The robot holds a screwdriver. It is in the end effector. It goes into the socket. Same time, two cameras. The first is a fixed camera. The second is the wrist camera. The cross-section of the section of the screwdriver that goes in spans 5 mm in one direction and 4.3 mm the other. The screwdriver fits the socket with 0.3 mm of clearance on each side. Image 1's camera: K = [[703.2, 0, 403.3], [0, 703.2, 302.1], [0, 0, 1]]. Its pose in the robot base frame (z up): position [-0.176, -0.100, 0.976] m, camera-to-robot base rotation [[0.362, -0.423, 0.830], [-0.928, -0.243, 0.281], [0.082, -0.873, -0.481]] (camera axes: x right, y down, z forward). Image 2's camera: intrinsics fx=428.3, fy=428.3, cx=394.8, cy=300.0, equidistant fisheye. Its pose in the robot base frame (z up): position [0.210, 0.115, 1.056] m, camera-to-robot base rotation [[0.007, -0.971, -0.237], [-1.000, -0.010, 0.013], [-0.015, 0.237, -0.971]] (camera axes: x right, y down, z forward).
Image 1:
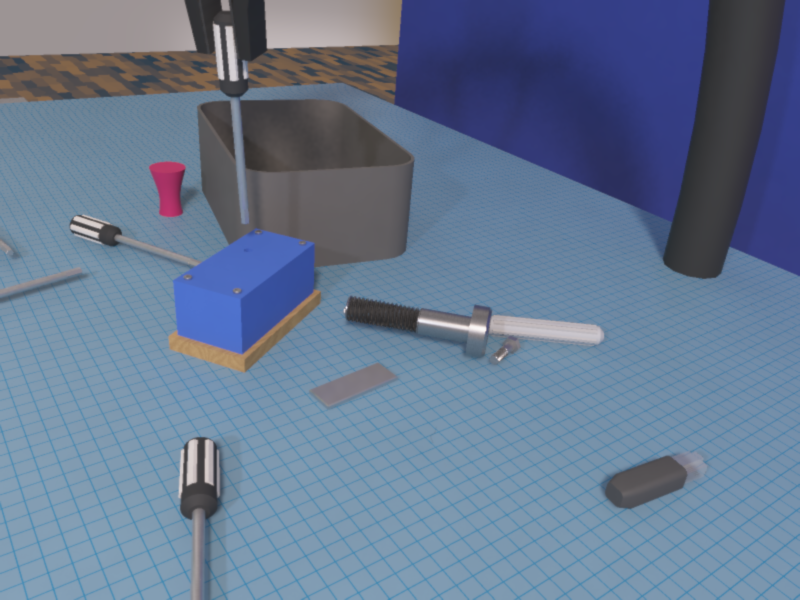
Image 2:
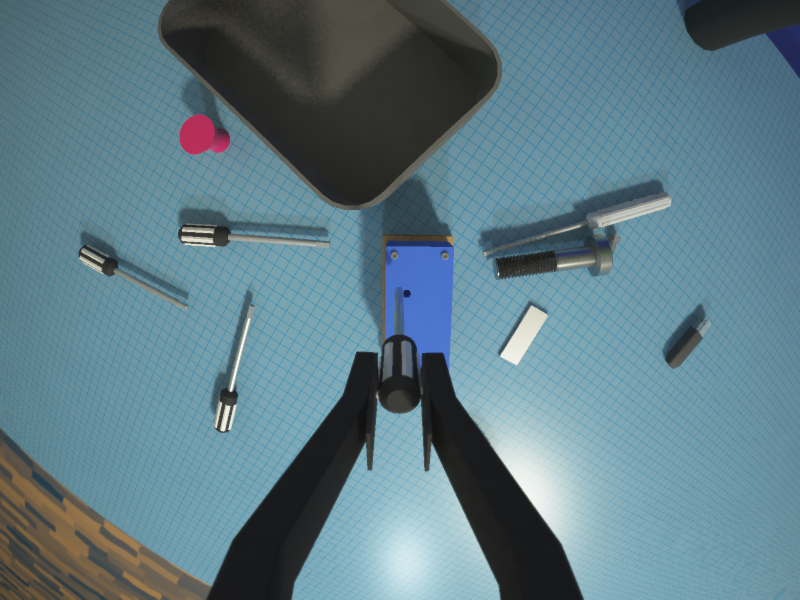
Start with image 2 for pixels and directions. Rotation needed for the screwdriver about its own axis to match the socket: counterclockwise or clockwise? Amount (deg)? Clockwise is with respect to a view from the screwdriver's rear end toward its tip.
Hard to tell from this view: probably between 11° clockwise and 19° counterclockwise. A closer look or another angle would help.
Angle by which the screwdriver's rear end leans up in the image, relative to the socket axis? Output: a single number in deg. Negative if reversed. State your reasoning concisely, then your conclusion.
Tip at (398, 290)
50 mm back along its center line: (399, 323)
If it were straight, that would be at (398, 312)
The difference has a component of 10.5 px down in the image
At about 2.02 px/mm, that's 10.5 / 2.02 = 5.2 mm
Its rear end leans asin(5.2 / 50) = 6° that way, so its tip points up in the image
So: -6
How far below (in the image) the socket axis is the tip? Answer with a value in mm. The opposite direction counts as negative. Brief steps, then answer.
Tip at (398, 290), socket at (406, 293)
Gap along the axis ≈ 14.6 mm
Pushed straight in, it lands at (399, 285)
Its miss has a component of 8.6 px up in the image
Scale that way ≈ 1.57 px/mm
Offset = 8.6 / 1.57 = 5.5 mm
So: -5.5
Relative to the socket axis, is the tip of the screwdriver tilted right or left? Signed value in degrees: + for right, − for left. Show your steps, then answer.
Tip at (398, 290)
50 mm back along its center line: (399, 323)
If it were straight, that would be at (398, 312)
The difference has a component of 0.9 px right
At about 2.1 px/mm, that's 0.9 / 2.1 = 0.4 mm
Its rear end leans asin(0.4 / 50) = 0° that way
So: 0
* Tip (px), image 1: (245, 222)
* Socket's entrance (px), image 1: (248, 250)
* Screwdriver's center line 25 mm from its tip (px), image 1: (242, 183)
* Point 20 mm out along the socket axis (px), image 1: (247, 218)
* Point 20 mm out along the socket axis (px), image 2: (407, 301)
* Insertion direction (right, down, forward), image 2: [0.01, -0.24, 0.97]
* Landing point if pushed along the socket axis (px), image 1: (246, 245)
